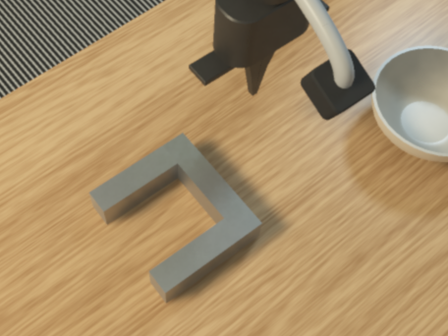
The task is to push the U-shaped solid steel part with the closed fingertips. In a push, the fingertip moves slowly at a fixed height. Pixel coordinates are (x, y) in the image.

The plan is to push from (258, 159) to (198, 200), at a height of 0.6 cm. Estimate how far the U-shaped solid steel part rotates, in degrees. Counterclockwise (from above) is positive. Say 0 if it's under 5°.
0
